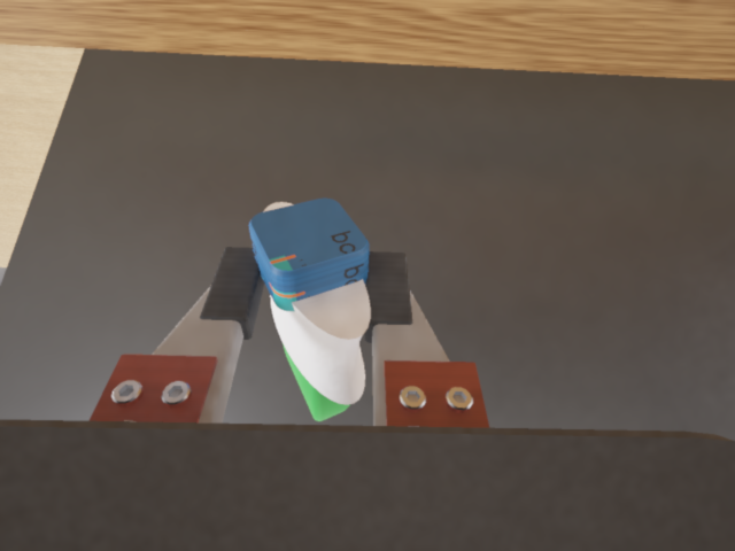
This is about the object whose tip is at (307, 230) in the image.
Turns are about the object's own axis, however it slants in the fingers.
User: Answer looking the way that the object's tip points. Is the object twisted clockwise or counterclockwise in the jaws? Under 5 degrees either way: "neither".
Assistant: Clockwise
